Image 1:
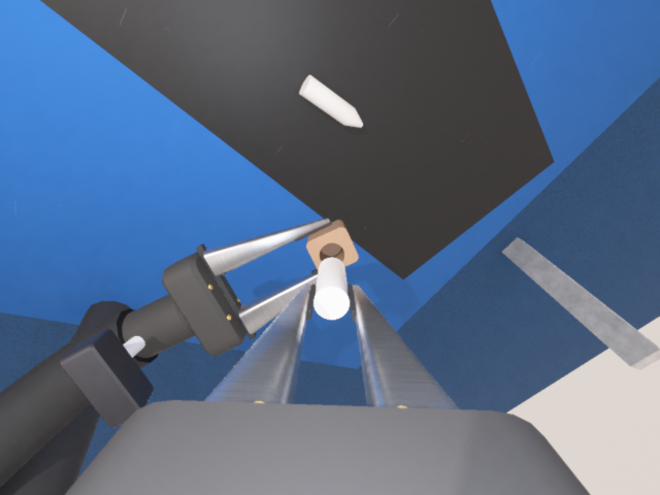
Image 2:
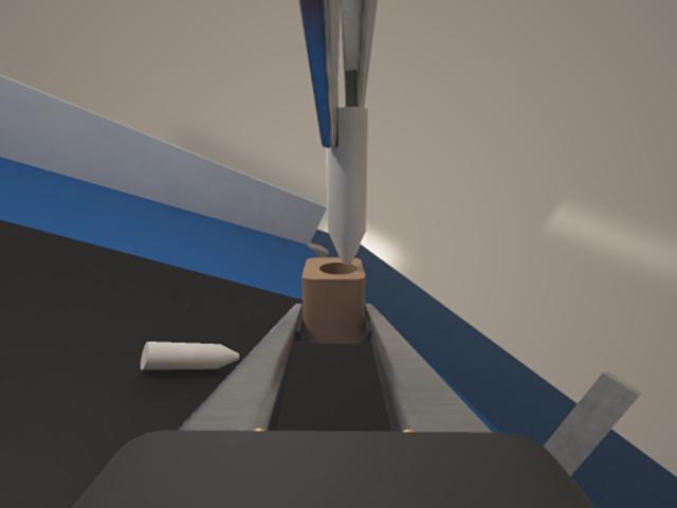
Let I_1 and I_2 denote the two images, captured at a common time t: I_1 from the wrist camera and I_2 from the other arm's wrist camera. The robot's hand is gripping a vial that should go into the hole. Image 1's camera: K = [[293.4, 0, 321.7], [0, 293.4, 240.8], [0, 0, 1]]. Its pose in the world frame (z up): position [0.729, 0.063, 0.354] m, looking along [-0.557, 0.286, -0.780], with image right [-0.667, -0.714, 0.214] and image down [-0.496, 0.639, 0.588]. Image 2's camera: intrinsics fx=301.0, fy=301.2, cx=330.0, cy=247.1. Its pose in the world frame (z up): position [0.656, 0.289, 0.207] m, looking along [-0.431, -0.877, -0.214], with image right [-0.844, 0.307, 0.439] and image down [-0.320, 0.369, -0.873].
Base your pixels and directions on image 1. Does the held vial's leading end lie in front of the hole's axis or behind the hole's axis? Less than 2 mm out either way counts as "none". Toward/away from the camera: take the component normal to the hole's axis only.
Behind

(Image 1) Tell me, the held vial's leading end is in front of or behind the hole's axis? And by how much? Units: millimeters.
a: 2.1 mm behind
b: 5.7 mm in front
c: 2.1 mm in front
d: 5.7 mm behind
d
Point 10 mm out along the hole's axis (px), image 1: (332, 258)
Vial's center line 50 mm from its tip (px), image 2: (346, 173)
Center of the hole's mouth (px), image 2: (338, 268)

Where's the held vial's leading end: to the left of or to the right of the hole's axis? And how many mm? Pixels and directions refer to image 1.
Left, 0.8 mm

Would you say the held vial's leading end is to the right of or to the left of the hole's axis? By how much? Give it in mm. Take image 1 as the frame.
Left, 0.8 mm
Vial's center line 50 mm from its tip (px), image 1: (331, 284)
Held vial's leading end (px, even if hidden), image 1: (332, 262)
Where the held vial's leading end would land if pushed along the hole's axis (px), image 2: (347, 269)
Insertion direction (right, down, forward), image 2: [0.00, 0.97, 0.26]
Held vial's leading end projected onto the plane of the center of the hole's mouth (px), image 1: (331, 261)
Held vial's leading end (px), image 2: (347, 262)
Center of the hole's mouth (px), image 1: (332, 255)
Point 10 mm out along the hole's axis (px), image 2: (338, 251)

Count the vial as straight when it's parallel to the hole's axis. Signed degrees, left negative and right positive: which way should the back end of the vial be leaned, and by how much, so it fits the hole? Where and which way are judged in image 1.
+2.3°
